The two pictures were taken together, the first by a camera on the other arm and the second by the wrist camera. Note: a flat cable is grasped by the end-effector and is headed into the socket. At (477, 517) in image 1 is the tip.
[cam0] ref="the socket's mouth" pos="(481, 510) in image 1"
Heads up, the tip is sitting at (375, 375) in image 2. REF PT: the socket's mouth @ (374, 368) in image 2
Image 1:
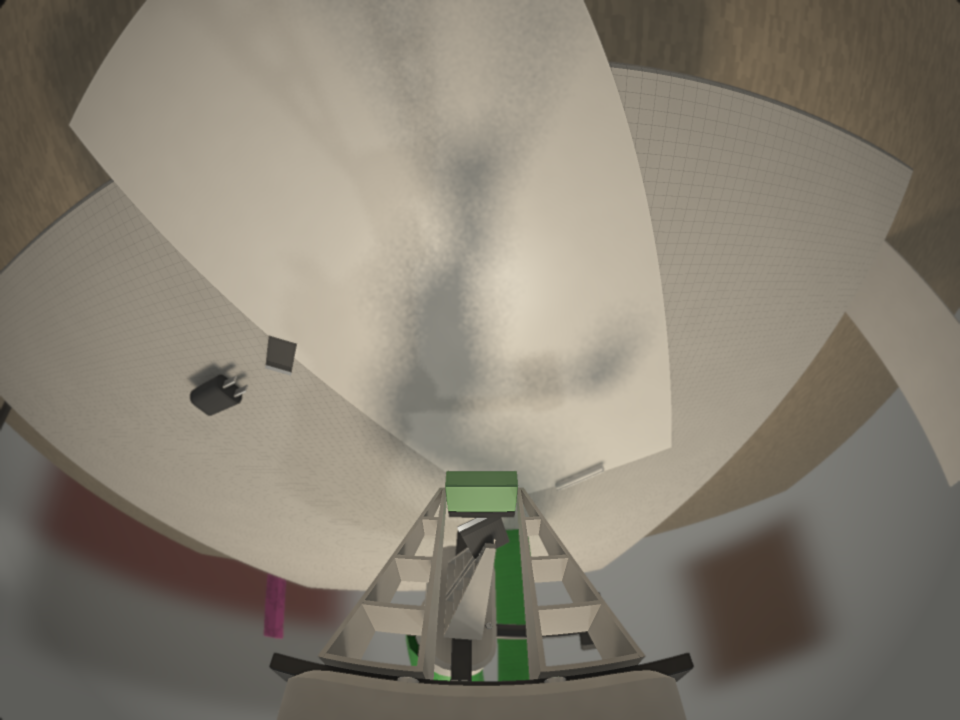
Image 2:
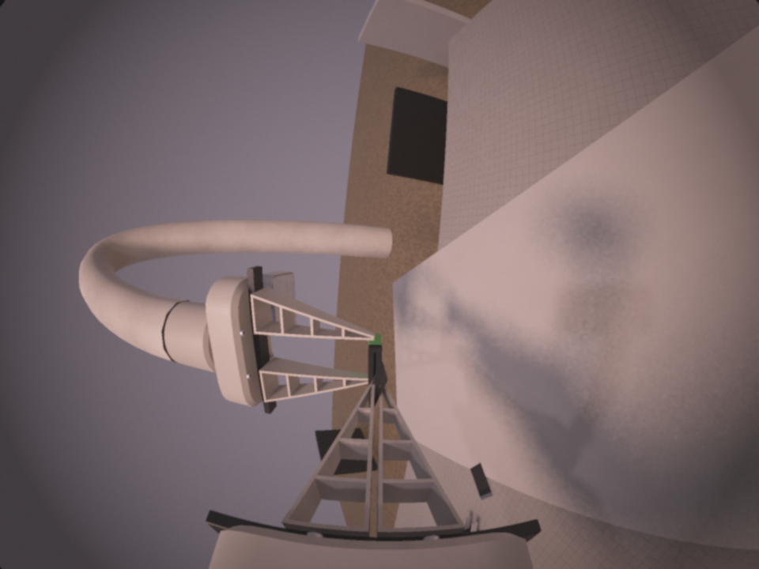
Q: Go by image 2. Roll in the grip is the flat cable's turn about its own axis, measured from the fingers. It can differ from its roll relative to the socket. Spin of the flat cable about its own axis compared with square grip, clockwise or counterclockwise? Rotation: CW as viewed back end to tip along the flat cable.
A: Clockwise
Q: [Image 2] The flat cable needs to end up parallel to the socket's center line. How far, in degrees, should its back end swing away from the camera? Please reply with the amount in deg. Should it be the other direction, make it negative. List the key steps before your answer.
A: Tip at (375, 375)
30 mm back along its center line: (377, 392)
If it were straight, that would be at (375, 403)
The difference has a component of 9.3 px toward the camera
At about 1.53 px/mm, that's 9.3 / 1.53 = 6.1 mm
Its back end leans asin(6.1 / 30) = 12° that way, so its tip points away from the camera
Answer: 12
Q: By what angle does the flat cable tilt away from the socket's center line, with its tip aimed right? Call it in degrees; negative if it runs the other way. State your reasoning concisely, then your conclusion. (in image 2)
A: Tip at (375, 375)
30 mm back along its center line: (377, 392)
If it were straight, that would be at (375, 403)
The difference has a component of 2.4 px right
At about 1.9 px/mm, that's 2.4 / 1.9 = 1.3 mm
Its back end leans asin(1.3 / 30) = 2° that way, so its tip points left
Answer: -2
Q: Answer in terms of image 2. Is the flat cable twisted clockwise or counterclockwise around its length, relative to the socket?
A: Clockwise
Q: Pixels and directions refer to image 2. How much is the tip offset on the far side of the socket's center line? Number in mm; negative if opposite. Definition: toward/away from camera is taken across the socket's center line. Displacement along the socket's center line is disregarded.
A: 1.9
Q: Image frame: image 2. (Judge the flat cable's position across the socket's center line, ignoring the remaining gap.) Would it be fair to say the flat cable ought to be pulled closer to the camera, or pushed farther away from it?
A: pulled
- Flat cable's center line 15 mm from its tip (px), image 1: (484, 532)
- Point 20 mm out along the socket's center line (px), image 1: (481, 532)
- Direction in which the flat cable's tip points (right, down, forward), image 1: [-0.20, -0.80, -0.56]
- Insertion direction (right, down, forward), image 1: [0.00, -0.84, -0.55]
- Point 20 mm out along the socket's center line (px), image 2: (375, 384)
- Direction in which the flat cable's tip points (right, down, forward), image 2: [-0.07, -0.01, 1.00]
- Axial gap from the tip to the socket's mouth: 5.9 mm
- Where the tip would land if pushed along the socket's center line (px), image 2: (374, 371)
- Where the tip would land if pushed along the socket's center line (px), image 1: (477, 510)
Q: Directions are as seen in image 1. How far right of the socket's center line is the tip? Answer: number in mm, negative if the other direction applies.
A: -1.9
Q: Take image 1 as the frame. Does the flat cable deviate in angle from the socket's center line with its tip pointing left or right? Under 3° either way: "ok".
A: Left
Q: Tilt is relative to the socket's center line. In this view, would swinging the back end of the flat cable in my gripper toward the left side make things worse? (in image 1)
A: No
